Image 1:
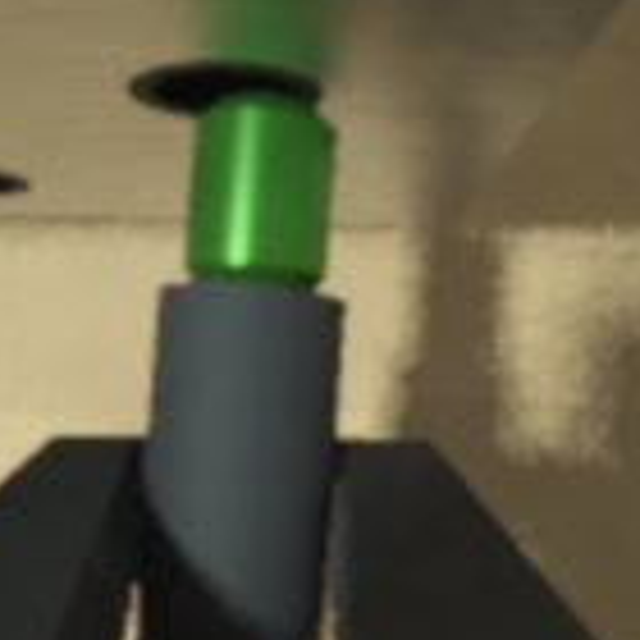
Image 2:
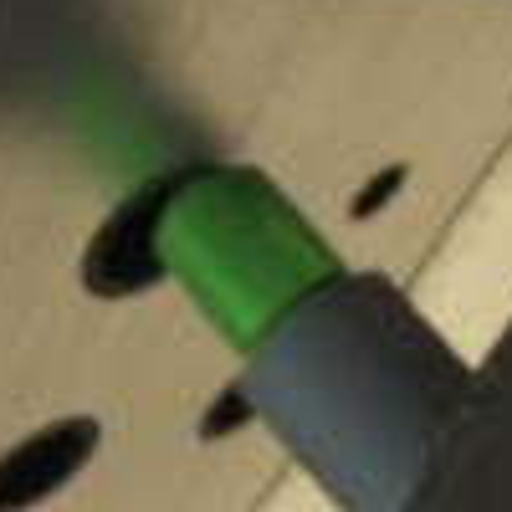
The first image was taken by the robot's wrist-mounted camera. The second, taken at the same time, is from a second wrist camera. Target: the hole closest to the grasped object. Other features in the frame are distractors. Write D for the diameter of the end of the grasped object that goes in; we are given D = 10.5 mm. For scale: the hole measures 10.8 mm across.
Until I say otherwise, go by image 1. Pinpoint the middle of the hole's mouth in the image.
(225, 93)
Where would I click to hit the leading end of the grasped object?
(268, 108)
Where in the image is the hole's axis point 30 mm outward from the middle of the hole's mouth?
(209, 517)
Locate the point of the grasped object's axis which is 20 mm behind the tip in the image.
(246, 379)
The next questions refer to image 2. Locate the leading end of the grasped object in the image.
(200, 201)
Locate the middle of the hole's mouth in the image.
(157, 232)
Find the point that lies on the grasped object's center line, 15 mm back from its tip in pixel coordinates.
(323, 346)
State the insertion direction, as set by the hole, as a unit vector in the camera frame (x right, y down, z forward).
[-0.69, -0.62, 0.39]
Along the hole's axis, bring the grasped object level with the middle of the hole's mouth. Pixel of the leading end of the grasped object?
(198, 198)
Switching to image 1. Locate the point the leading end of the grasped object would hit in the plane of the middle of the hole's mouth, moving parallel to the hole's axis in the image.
(268, 104)
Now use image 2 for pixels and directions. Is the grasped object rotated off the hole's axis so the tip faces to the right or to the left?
Right
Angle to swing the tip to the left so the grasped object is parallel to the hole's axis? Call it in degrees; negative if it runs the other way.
2.0
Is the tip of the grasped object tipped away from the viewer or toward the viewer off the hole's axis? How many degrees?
1.6° toward
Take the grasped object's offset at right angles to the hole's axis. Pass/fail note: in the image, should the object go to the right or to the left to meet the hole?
To the left
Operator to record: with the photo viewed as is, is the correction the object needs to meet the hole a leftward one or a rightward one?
Leftward
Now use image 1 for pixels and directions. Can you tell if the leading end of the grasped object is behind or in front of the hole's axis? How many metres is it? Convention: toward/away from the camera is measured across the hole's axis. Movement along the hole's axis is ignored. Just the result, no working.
0.0025 m behind
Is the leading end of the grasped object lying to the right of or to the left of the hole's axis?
Right
